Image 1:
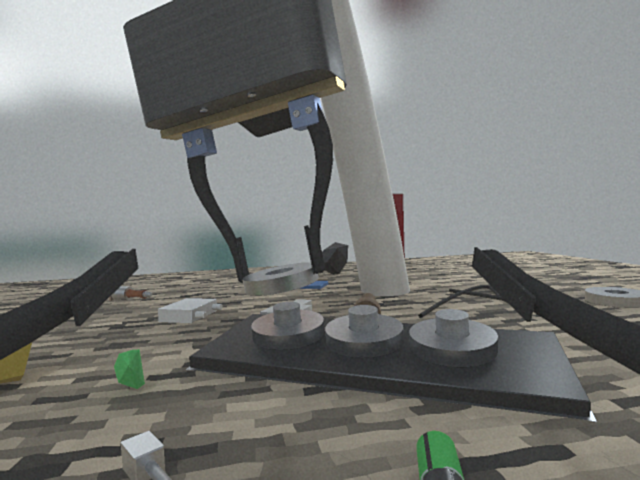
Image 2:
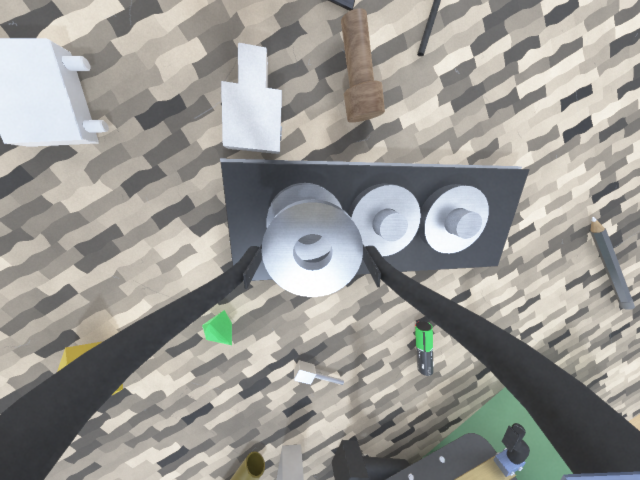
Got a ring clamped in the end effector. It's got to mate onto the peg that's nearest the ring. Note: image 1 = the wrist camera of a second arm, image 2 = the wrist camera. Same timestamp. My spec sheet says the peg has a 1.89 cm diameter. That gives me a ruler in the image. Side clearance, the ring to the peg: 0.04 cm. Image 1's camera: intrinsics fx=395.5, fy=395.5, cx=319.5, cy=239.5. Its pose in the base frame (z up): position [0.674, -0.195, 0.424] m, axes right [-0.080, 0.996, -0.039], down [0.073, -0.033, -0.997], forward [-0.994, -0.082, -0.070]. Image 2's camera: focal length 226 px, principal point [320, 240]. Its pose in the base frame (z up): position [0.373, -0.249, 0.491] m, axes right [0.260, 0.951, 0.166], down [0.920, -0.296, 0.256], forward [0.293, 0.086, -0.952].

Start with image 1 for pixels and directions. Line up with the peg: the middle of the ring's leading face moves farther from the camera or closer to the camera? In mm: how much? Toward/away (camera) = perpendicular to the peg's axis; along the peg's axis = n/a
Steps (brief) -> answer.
Image 1: leading end at [282, 285], peg at [286, 305]
Image 2: leading end at [312, 246], peg at [308, 229]
Let g be the gap along the axis, d the offset away from image 1's camera, and s the offset to the right in image 1
s ≈ -1.5 mm
In image 1 it looks 14.1 mm out along the axis: 0.95 g + 0.31 d = 14.1
In image 2 it looks 8.9 mm out along the axis: 0.32 g - 0.94 d - 0.09 s = 8.9
Solving: g = 16.1 mm, d = -3.8 mm
Answer: 3.8 mm farther
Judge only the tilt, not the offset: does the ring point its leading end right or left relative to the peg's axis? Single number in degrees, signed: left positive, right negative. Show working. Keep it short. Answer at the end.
Leading end at [282, 285]
10 mm back along its center line: [279, 270]
If it were straight, that would be at [281, 270]
The difference has a component of 1.7 px left
At about 1.49 px/mm, that's 1.7 / 1.49 = 1.1 mm
Its tail end leans asin(1.1 / 10) = 6° that way, so its leading end points right
Answer: -6
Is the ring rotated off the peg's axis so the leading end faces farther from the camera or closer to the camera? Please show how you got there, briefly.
If it were straight, the ring would be seen about 75° from end-on
It's seen about 79° from end-on
Its tail end leans 79 - 75 = 4° farther from the camera, so its leading end points closer to the camera
Answer: Closer
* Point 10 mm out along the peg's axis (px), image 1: [285, 291]
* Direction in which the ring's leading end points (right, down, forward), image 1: [0.19, 0.98, 0.09]
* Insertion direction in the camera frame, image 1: [0.07, 0.99, 0.15]
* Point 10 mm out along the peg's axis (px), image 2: [310, 235]
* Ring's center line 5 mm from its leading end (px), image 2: [312, 249]
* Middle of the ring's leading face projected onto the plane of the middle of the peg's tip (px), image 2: [309, 236]
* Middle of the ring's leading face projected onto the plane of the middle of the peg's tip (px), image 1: [284, 307]
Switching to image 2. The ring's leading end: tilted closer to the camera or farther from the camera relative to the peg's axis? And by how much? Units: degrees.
3 degrees farther
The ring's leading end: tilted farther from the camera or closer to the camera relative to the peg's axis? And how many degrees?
3 degrees farther
